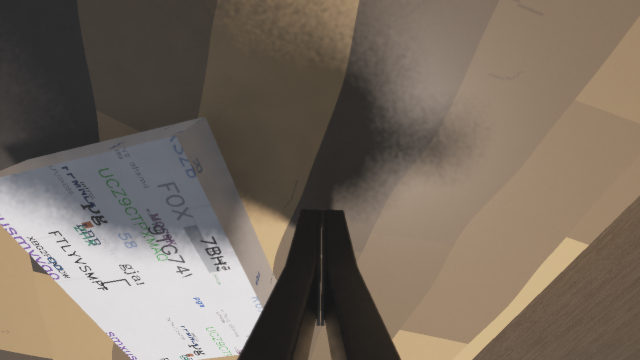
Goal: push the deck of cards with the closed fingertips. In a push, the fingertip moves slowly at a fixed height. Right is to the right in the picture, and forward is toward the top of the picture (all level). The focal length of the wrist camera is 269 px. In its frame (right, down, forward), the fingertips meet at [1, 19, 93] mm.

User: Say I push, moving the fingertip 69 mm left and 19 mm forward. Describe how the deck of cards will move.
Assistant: It slides, and turns counterclockwise by about 40° (seen from above).
